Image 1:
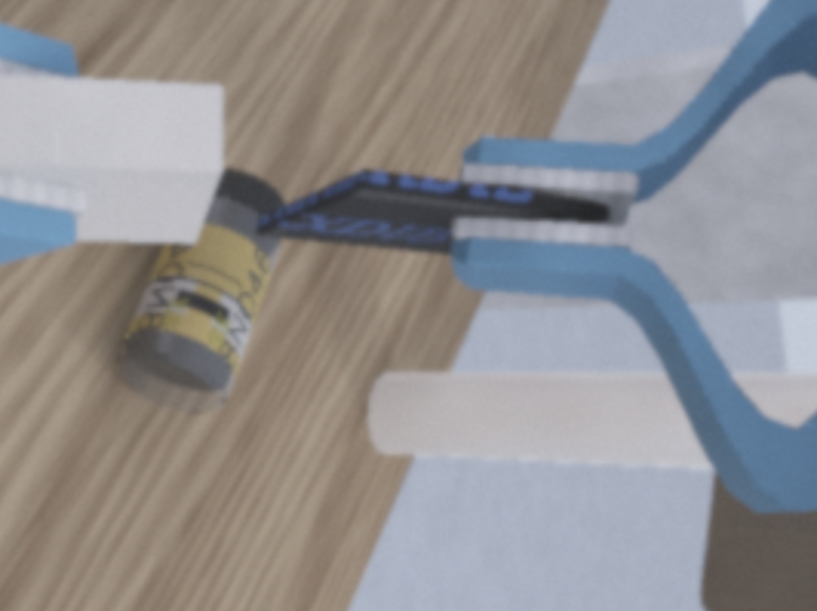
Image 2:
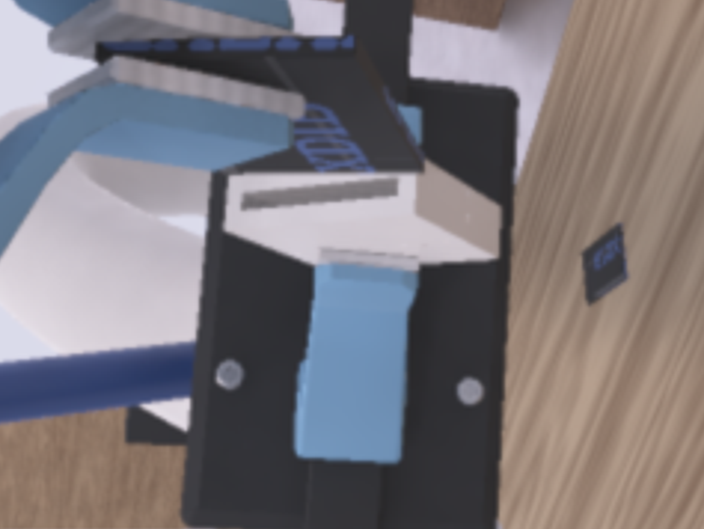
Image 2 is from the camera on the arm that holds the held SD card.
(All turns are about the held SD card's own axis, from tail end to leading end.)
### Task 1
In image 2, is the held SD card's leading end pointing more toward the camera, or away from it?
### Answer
Away
